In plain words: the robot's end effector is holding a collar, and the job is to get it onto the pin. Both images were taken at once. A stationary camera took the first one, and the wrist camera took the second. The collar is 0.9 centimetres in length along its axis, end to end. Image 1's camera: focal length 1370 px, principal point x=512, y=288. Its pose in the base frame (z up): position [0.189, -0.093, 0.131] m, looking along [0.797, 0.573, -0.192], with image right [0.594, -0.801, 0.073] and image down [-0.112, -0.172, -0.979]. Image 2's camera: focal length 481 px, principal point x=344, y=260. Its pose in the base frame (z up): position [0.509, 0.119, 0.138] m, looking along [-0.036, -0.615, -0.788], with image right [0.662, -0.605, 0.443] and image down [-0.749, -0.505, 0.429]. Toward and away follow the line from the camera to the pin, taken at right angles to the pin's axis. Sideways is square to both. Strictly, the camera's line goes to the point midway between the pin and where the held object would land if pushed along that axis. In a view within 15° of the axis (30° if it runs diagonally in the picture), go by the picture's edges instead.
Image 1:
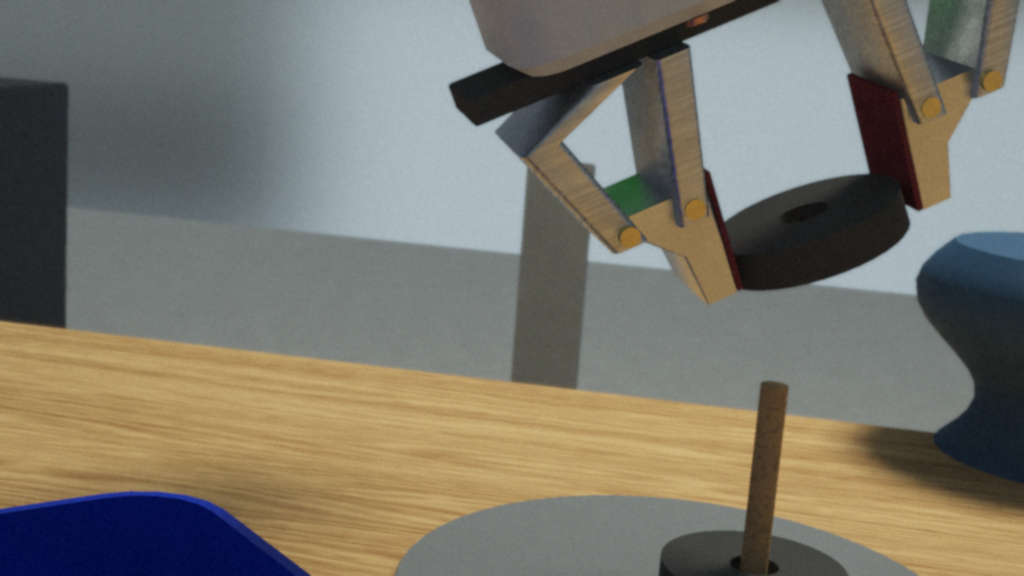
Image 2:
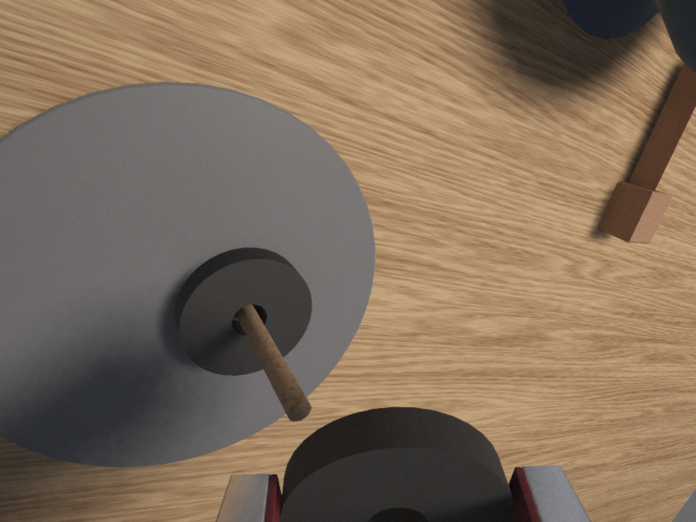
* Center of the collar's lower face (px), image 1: x=814, y=248
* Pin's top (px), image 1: x=774, y=384
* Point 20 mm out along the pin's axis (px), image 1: x=784, y=298
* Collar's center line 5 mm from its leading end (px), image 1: x=808, y=228
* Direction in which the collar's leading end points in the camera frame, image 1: [0.35, 0.89, 0.28]
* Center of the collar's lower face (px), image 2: x=392, y=483
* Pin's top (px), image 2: x=299, y=411
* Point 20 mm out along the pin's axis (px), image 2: x=333, y=473
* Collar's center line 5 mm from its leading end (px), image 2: x=394, y=506
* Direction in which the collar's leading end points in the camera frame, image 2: [-0.02, -0.49, 0.87]
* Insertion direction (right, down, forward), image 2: [-0.44, -0.43, 0.79]
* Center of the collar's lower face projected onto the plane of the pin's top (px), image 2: x=328, y=386
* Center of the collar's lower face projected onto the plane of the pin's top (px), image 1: x=799, y=379
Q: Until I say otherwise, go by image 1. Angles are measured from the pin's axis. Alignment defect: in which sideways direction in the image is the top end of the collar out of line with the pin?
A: Left
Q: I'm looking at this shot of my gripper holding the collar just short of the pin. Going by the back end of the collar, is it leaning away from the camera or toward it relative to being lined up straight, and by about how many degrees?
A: Toward the camera, 12°
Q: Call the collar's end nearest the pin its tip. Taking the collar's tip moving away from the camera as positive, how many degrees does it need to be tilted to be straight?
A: -12°
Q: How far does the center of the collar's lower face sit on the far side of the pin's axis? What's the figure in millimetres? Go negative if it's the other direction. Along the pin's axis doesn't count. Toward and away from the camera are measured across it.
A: +7.8
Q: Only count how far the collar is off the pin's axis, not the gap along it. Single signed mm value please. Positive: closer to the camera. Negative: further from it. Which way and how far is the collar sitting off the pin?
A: -7.8
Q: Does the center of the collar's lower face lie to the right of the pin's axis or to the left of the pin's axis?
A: Right
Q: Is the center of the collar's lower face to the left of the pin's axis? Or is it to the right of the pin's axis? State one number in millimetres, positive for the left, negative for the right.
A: -5.3
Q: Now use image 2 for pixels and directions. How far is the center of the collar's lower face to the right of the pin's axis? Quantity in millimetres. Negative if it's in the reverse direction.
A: +9.3
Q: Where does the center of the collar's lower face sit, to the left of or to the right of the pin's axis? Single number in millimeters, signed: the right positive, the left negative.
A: +9.3
